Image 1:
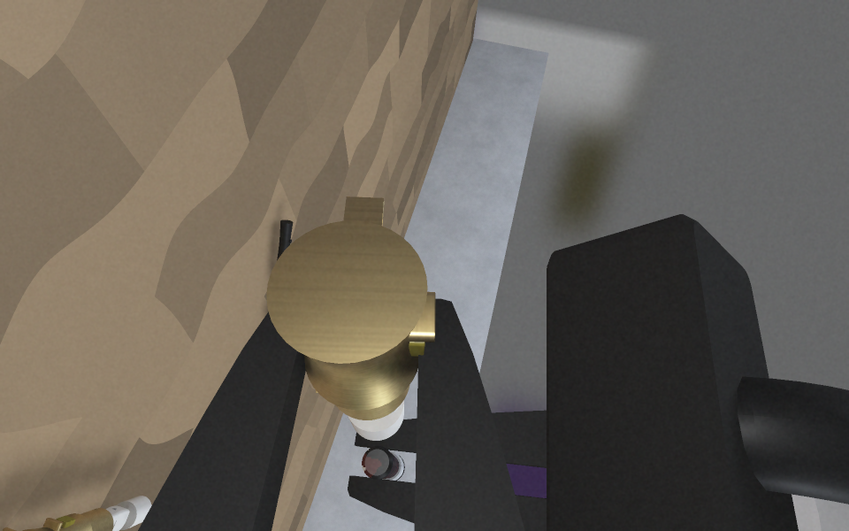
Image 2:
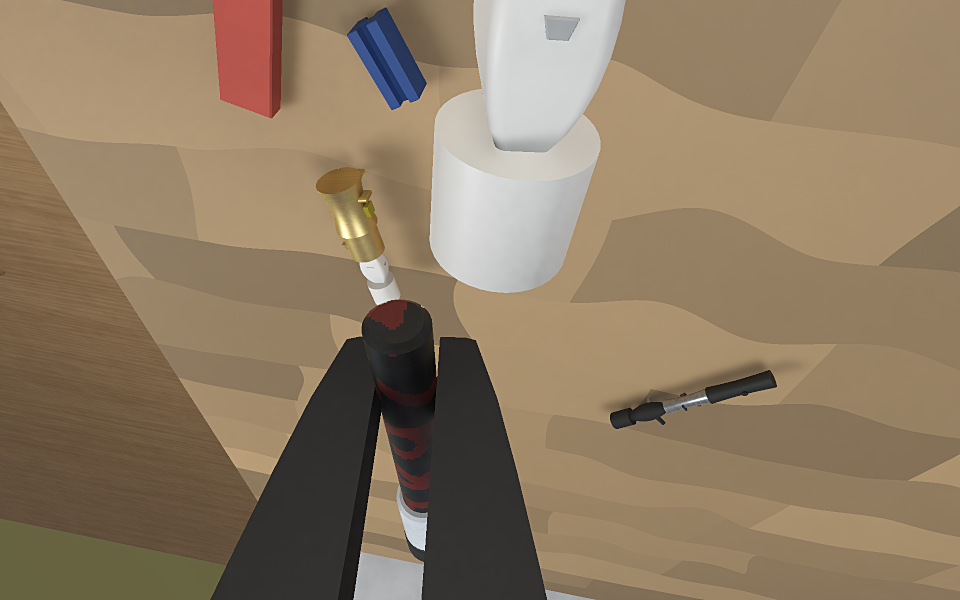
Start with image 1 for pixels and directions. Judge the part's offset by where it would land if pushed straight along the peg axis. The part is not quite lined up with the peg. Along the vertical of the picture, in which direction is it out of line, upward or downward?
Upward
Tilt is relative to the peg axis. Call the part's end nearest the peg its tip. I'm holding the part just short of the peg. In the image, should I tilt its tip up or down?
Up
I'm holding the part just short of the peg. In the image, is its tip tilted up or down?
Down
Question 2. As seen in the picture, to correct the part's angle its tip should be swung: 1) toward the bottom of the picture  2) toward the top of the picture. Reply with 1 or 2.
2
